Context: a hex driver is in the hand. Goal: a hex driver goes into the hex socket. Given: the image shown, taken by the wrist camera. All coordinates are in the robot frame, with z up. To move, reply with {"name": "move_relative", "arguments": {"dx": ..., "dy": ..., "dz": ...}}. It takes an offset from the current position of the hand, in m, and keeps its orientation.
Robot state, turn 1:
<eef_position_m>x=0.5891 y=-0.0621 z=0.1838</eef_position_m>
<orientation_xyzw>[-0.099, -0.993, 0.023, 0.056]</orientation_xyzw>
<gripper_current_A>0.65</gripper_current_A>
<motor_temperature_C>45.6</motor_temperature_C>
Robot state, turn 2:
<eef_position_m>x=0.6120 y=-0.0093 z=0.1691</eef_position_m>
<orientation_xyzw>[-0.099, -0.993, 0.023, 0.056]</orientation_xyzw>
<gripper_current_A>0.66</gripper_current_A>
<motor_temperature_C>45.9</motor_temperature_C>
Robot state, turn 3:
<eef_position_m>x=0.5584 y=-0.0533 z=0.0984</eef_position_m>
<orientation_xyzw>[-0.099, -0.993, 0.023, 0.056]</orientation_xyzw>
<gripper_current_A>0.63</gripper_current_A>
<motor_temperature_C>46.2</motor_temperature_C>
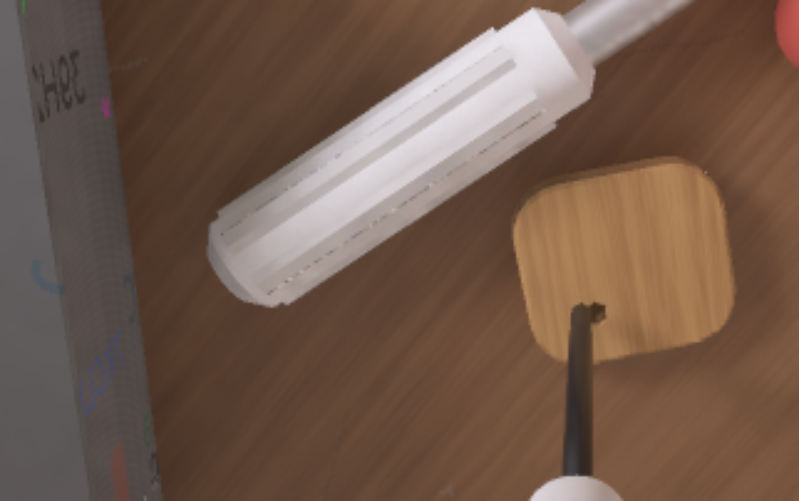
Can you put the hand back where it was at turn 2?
{"name": "move_relative", "arguments": {"dx": 0.0536, "dy": 0.0440, "dz": 0.0707}}
